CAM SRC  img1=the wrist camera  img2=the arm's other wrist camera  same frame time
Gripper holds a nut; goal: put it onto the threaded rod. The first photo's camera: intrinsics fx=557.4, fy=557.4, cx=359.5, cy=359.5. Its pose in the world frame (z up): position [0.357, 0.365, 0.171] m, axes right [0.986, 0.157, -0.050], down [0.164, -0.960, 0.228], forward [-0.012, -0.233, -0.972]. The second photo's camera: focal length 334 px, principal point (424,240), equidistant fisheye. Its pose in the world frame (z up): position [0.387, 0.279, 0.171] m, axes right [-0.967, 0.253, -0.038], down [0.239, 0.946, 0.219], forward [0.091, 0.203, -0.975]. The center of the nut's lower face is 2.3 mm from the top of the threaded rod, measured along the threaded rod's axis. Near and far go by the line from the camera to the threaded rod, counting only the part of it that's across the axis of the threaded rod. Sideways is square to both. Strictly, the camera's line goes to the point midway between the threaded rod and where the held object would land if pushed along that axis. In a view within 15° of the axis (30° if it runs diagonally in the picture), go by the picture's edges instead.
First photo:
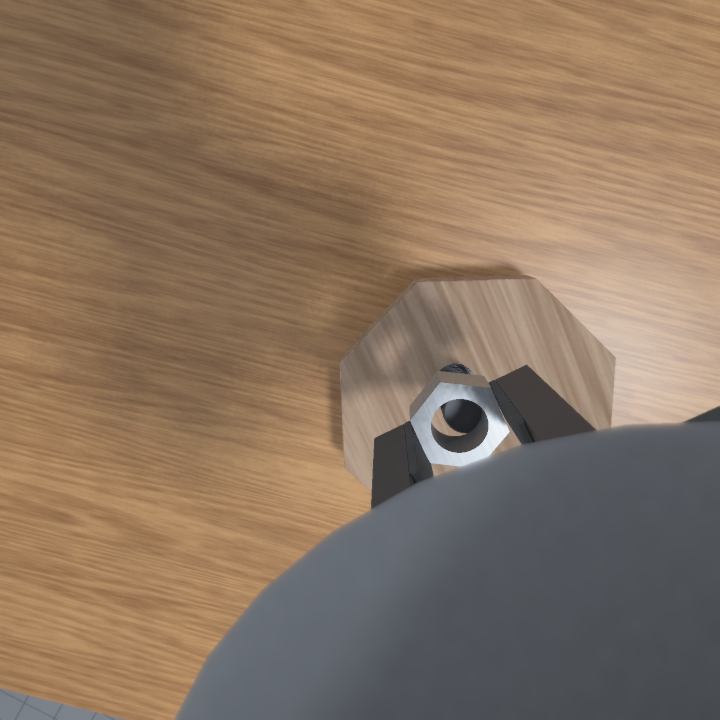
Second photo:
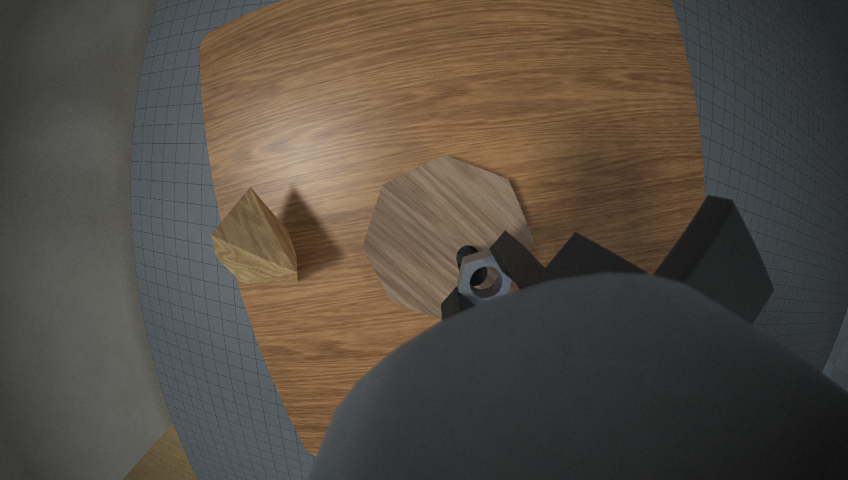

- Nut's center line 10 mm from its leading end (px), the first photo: (459,425)
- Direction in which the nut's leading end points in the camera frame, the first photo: [0.07, -0.24, 0.97]
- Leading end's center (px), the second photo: (482,274)
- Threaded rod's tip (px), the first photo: (467,411)
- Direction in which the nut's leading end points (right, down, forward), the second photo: [0.02, -0.20, 0.98]
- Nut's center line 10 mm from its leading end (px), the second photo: (486,282)
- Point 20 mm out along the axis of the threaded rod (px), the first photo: (480,442)
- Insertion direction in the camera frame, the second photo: [0.04, -0.22, 0.97]
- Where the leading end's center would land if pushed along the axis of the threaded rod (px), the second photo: (481,272)
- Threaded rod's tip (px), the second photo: (473,273)
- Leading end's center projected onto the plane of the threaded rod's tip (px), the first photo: (454,408)
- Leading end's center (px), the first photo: (455,411)
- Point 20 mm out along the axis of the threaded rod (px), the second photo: (479,291)
